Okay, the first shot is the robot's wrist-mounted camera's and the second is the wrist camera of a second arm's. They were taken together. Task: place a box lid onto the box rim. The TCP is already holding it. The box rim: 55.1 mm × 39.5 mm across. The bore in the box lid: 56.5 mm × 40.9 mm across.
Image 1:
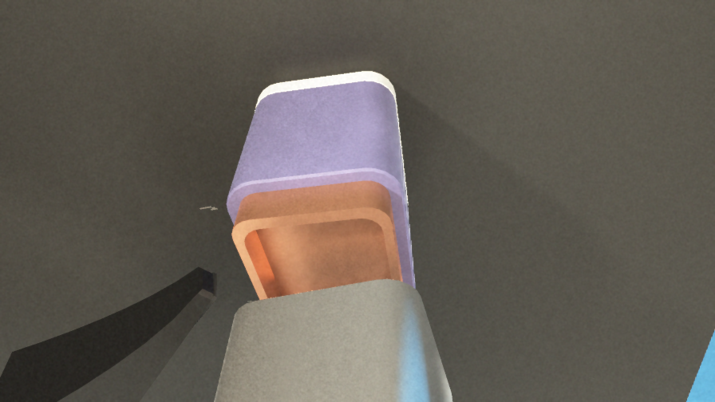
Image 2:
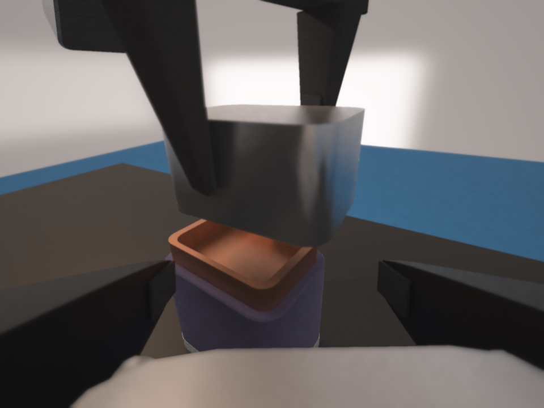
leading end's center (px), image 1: (352, 361)
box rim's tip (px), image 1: (327, 288)
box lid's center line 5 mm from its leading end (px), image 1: (351, 379)
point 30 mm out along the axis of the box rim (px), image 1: (320, 392)
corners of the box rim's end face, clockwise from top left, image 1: (225, 222), (389, 204), (409, 340), (282, 350)
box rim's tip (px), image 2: (242, 237)
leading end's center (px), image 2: (267, 202)
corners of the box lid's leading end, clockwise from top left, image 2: (168, 209), (237, 174), (358, 195), (322, 254)
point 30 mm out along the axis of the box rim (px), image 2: (236, 169)
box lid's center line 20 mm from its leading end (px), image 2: (265, 151)
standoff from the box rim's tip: 16.9 mm
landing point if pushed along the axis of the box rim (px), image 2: (268, 238)
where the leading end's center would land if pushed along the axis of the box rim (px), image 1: (353, 308)

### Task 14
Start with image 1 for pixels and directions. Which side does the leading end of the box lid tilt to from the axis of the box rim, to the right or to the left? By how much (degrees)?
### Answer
0.0°

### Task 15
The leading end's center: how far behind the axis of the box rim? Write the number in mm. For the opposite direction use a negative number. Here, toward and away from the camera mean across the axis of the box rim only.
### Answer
+8.3

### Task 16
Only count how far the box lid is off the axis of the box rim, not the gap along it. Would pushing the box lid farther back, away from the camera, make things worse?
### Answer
Yes

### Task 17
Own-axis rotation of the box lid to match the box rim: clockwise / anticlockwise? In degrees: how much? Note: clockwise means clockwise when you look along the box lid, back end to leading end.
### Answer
7.0° clockwise

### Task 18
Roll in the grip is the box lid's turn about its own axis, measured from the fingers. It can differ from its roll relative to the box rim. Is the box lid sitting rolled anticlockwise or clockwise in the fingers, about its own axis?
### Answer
anticlockwise

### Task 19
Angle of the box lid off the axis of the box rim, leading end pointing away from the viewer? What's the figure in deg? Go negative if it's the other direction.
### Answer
0.0

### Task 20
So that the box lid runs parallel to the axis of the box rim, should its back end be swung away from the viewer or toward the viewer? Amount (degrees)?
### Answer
0.0°
